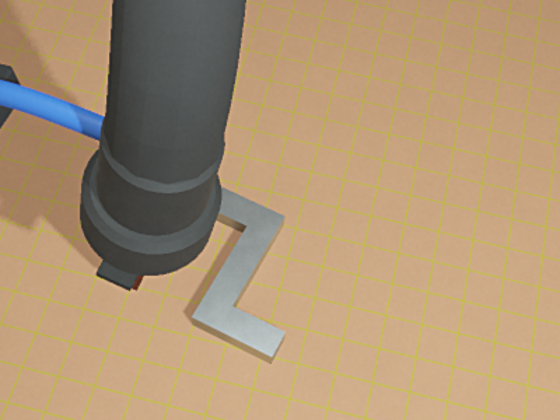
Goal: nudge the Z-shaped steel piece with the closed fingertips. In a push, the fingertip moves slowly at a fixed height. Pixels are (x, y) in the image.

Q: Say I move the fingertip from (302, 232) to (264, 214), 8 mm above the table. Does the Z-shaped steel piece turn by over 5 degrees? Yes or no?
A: Yes
